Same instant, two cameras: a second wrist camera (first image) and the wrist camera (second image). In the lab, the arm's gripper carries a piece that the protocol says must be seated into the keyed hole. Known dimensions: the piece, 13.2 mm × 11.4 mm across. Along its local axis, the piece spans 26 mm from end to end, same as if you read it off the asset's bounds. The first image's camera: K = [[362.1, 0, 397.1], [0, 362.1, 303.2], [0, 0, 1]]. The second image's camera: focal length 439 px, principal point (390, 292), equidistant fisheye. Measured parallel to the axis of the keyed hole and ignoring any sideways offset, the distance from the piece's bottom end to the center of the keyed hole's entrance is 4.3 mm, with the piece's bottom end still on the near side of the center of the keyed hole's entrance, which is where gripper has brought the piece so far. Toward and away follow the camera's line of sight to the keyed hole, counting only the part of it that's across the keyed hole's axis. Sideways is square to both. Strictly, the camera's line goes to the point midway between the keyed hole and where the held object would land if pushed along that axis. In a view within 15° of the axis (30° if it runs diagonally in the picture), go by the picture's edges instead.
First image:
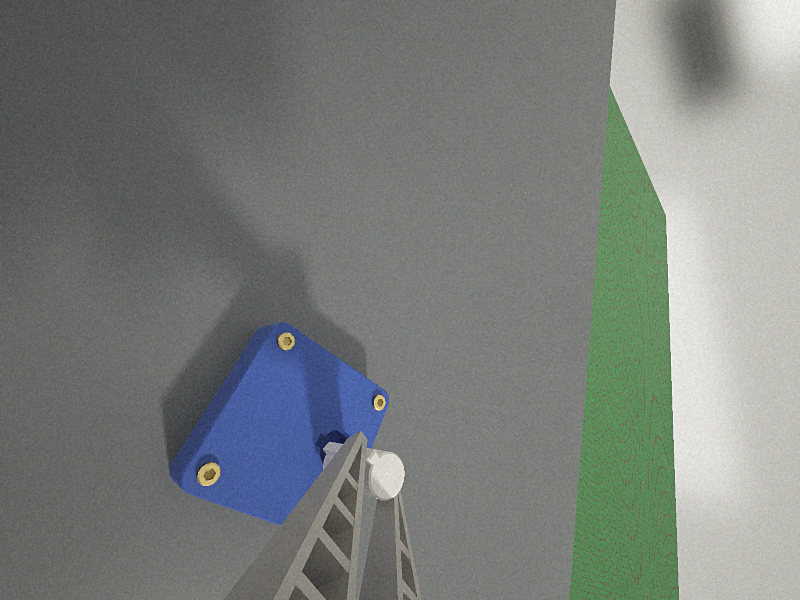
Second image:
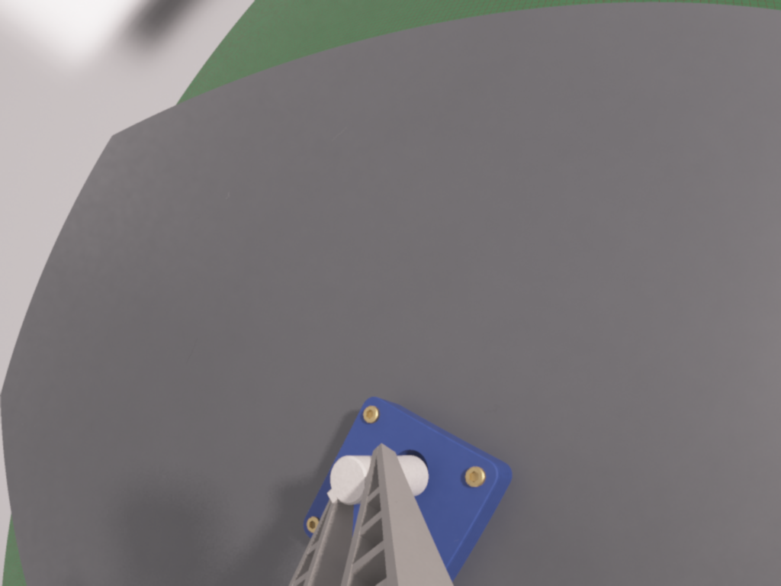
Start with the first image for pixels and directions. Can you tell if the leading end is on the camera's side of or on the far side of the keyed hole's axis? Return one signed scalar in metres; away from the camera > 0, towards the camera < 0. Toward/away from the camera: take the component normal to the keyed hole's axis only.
-0.0004
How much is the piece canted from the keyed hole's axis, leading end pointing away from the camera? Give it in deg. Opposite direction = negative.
6
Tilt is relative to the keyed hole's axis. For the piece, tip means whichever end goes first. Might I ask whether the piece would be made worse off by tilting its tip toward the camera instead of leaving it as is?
No
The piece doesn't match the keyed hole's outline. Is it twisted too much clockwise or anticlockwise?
clockwise
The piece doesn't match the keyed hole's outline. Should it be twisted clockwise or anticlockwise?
anticlockwise
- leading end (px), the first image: (339, 463)
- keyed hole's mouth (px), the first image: (336, 449)
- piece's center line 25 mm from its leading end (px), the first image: (386, 475)
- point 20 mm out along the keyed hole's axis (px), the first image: (375, 459)
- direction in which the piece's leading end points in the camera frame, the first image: [-0.61, 0.21, 0.77]
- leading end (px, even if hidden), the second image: (411, 476)
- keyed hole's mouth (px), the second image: (408, 470)
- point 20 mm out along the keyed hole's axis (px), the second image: (367, 466)
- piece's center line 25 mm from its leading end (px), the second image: (349, 480)
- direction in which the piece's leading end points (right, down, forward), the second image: [0.60, 0.29, 0.75]
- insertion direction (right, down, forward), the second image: [0.54, 0.38, 0.75]
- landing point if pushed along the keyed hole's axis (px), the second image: (419, 476)
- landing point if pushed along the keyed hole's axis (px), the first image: (331, 460)
